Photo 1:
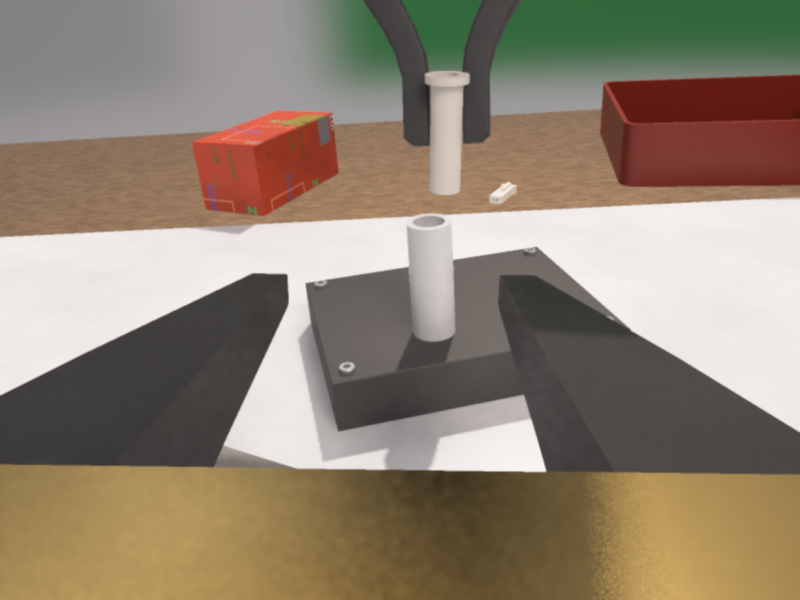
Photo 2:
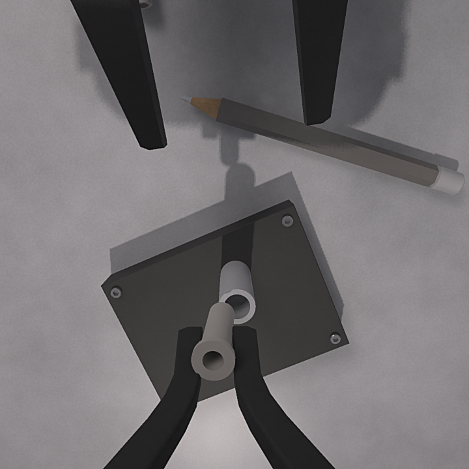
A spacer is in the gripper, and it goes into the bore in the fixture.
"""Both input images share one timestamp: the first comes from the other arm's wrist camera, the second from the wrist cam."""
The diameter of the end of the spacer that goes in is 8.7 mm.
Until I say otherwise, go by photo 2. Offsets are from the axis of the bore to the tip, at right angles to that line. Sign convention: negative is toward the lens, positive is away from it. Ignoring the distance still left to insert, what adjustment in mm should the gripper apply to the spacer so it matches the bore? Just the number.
2
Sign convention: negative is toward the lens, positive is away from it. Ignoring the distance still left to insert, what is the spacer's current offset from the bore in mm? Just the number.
-2
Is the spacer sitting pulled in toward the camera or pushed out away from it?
Pulled in toward the camera, 2 mm.
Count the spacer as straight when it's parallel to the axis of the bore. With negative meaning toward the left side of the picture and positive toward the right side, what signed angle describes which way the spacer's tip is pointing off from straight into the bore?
+3°
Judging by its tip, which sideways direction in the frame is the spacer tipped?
Right
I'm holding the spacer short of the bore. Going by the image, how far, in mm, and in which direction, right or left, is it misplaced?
5 mm, left
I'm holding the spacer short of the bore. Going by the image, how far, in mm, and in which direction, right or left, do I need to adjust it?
5 mm, right
